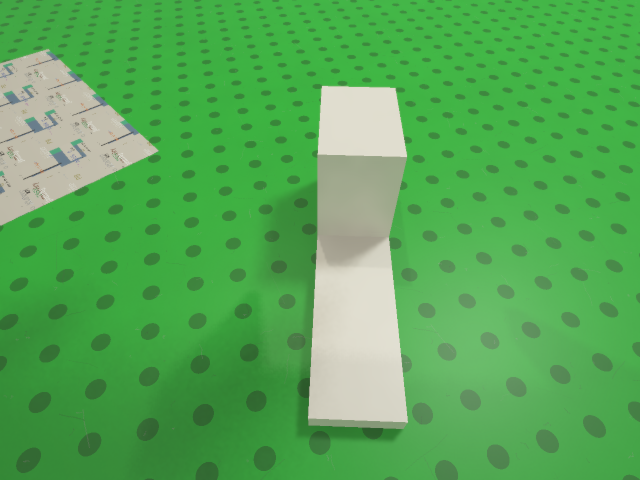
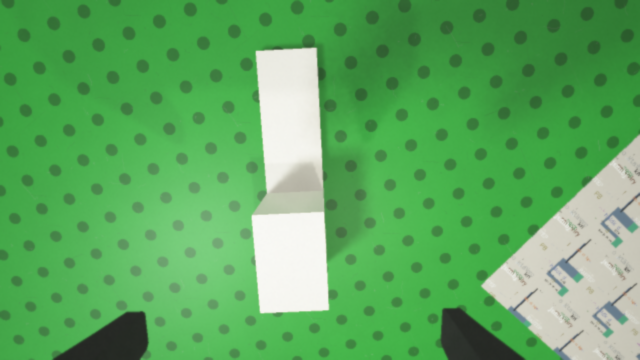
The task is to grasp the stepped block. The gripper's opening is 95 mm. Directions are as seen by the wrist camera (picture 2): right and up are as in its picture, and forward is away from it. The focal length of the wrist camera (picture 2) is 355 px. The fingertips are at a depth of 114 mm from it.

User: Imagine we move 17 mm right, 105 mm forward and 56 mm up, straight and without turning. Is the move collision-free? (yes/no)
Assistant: yes

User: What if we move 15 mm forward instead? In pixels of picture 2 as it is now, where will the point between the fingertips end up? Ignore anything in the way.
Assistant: [296, 308]

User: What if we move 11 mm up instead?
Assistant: [293, 292]
